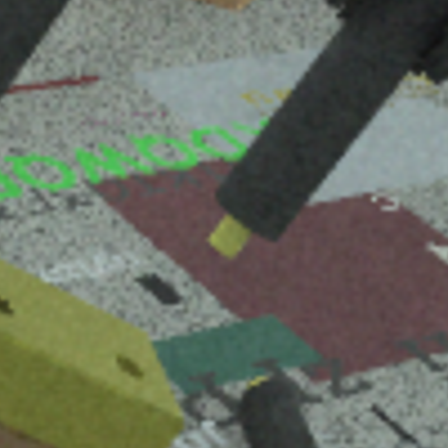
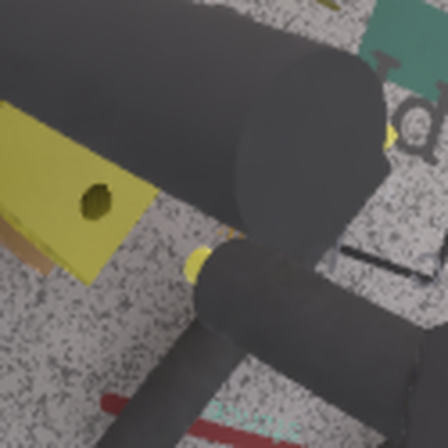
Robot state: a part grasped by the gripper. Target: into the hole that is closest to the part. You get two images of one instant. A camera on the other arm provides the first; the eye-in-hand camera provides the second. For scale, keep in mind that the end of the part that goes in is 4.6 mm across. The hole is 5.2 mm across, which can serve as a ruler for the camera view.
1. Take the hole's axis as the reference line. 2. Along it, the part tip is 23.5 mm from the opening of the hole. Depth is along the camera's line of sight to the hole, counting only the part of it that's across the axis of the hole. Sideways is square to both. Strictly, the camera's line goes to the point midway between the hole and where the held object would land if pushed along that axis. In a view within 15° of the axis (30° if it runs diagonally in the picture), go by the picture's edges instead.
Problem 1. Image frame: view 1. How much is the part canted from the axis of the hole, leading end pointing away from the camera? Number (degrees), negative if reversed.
0.0
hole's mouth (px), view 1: [130, 367]
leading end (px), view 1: [221, 248]
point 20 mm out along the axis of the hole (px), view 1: [207, 266]
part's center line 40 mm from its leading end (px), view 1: [389, 29]
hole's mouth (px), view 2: [96, 202]
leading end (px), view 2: [199, 265]
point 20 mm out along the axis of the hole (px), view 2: [182, 255]
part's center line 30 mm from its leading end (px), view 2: [380, 368]
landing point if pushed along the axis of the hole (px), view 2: [96, 202]
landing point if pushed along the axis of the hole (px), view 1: [129, 367]
